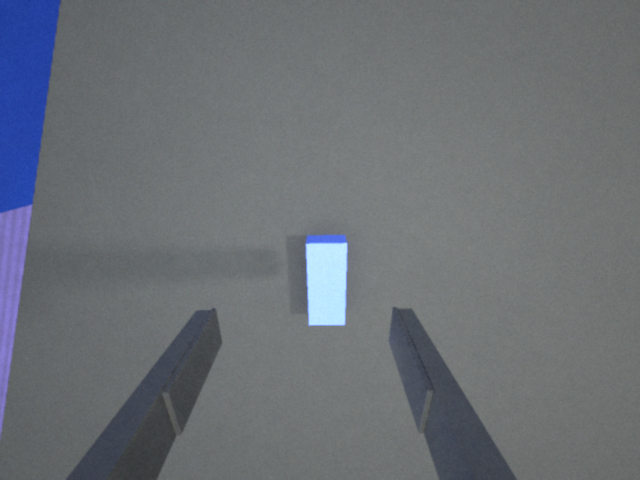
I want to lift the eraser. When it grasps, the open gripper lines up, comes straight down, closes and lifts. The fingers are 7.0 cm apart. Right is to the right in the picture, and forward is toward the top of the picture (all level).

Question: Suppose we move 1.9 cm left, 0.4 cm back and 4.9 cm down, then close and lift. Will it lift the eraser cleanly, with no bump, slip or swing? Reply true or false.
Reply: false

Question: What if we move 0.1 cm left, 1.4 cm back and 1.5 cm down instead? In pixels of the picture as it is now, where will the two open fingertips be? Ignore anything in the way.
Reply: [231, 327] and [377, 326]

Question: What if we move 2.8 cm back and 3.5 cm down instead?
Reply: [247, 322] and [370, 321]

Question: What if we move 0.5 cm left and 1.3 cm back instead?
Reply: [212, 349] and [376, 348]
